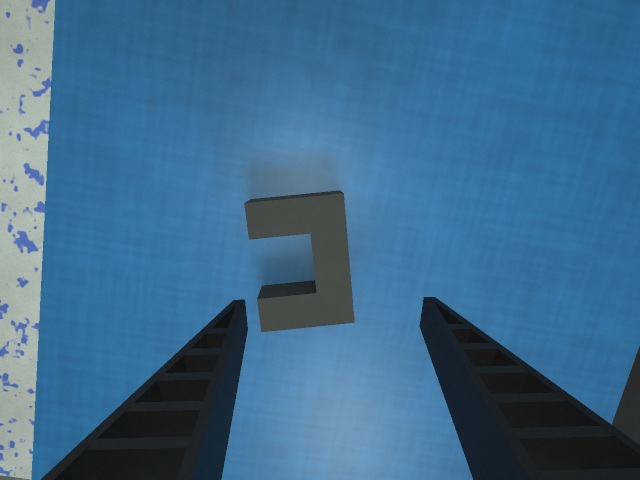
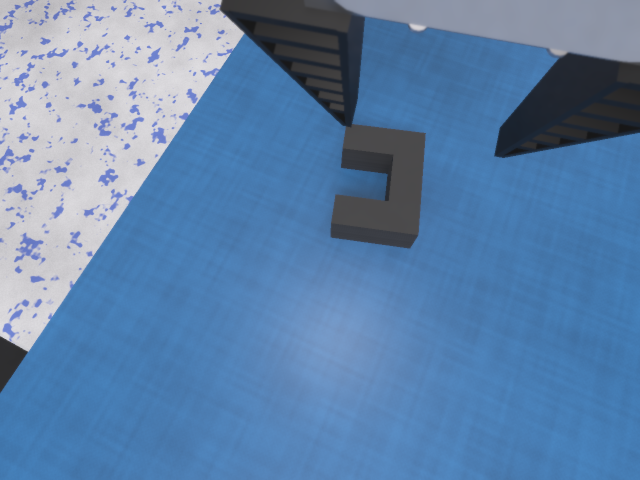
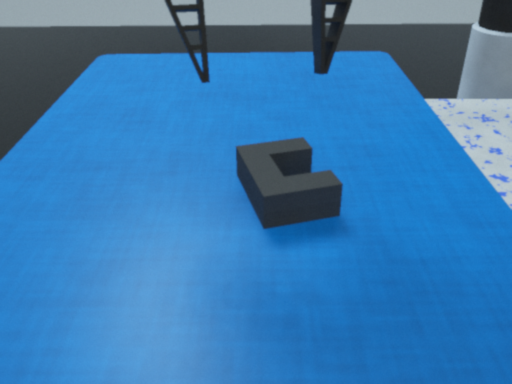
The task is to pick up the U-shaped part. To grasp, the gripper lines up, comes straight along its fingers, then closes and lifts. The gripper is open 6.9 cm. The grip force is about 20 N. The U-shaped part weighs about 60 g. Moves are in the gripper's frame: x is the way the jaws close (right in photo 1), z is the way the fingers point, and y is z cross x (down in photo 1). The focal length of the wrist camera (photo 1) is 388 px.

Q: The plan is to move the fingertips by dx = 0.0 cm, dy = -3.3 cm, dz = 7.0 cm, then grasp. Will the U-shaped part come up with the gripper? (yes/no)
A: no

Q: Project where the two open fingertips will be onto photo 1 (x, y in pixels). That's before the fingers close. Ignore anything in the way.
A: [260, 180] and [393, 179]

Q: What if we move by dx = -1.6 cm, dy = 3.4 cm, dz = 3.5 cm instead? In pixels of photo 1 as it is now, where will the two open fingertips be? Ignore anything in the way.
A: [229, 328] and [364, 326]

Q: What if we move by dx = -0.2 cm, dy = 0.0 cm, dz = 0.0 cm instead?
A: [240, 314] and [415, 312]
